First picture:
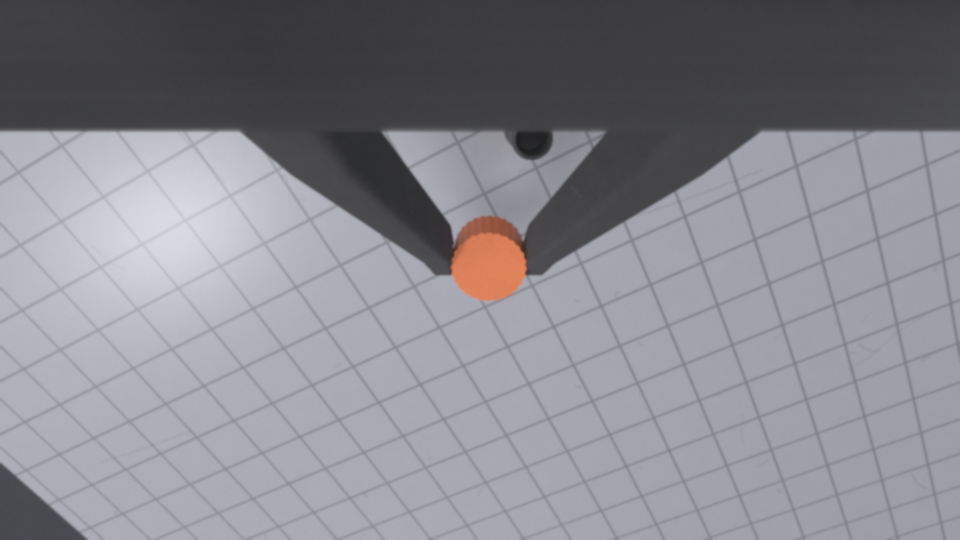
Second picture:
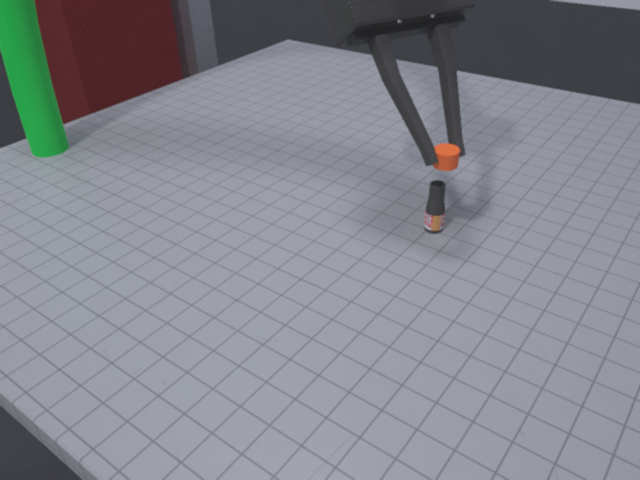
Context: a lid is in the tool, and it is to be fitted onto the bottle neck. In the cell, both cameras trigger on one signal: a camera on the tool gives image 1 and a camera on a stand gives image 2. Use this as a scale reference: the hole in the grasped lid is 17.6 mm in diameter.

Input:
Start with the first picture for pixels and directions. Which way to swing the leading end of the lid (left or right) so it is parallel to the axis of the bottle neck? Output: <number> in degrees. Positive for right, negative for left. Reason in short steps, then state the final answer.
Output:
Leading end at [489, 248]
10 mm back along its center line: [488, 260]
If it were straight, that would be at [489, 259]
The difference has a component of 0.8 px left
At about 3.19 px/mm, that's 0.8 / 3.19 = 0.3 mm
Its back end leans asin(0.3 / 10) = 2° that way, so its leading end points right
Final answer: -2
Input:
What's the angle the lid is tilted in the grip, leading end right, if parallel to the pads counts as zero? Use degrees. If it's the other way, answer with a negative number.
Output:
+1
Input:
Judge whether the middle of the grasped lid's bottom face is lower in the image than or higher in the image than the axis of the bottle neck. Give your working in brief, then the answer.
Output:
Leading end at [489, 248], bottle neck at [532, 139]
Gap along the axis ≈ 37.9 mm
Pushed straight on, it lands at [487, 213]
Its miss has a component of 74.2 px down in the image
Scale that way ≈ 2.56 px/mm
Offset = 74.2 / 2.56 = 29.0 mm
Final answer: lower
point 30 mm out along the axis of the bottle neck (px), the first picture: [540, 155]
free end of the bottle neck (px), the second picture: [437, 183]
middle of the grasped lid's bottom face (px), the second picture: [445, 164]
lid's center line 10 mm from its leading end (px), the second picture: [446, 154]
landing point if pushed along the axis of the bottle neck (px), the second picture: [441, 201]
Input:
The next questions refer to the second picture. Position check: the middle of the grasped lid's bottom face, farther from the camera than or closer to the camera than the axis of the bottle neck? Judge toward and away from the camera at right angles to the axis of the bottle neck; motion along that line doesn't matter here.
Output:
closer
